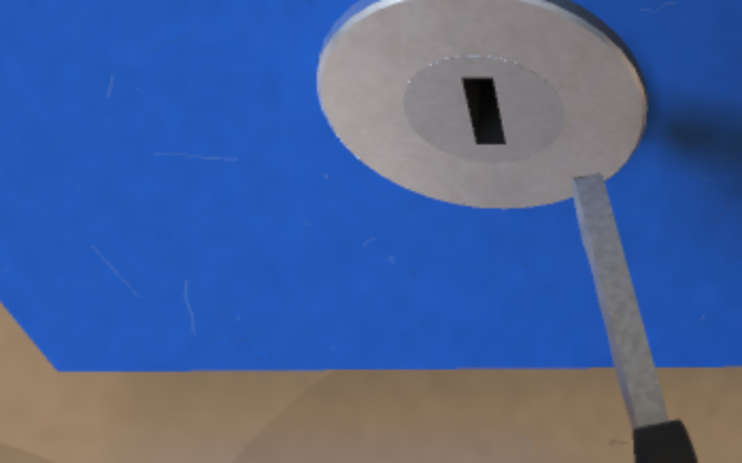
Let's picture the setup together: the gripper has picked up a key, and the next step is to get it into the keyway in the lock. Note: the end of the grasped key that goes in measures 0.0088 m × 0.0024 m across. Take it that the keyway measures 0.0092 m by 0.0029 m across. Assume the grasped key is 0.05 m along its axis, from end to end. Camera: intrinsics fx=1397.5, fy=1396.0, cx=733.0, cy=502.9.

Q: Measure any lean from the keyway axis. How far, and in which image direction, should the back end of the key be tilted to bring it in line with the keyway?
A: 12° to the left
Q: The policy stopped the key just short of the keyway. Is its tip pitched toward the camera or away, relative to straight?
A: Its tip is pitched away from the camera.
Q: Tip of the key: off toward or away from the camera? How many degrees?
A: Away, 6°
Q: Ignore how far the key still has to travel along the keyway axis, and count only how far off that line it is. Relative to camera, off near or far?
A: Near
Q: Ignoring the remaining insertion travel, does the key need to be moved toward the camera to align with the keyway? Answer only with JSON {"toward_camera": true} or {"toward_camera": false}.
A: {"toward_camera": false}
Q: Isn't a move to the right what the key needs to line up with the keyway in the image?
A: No
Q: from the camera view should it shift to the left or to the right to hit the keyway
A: to the left
